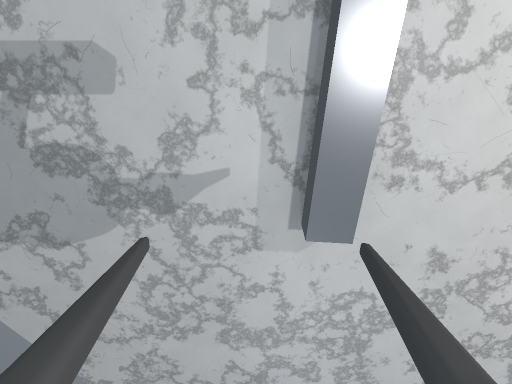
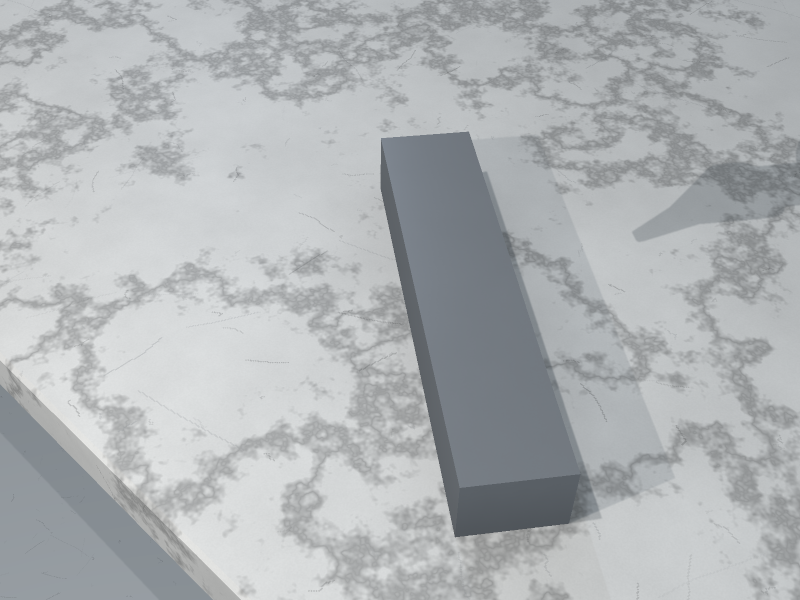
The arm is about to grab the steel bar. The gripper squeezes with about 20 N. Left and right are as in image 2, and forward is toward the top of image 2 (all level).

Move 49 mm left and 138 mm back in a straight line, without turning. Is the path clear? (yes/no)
yes
